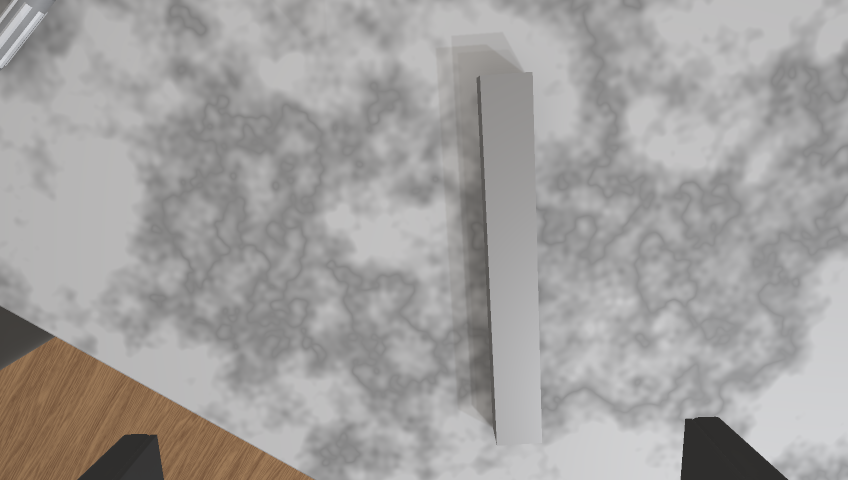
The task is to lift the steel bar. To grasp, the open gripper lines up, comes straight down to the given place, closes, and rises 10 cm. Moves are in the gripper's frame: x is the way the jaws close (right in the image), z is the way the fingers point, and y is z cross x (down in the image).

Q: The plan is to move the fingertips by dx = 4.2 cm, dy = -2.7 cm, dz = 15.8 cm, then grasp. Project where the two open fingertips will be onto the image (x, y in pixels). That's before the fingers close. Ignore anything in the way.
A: (398, 212) and (621, 205)

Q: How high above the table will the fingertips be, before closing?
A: 1.1 cm

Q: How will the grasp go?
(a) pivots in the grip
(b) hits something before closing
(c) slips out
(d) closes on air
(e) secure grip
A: e

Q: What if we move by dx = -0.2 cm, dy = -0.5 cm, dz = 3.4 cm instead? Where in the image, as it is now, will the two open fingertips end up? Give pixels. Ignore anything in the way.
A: (214, 383) and (616, 371)
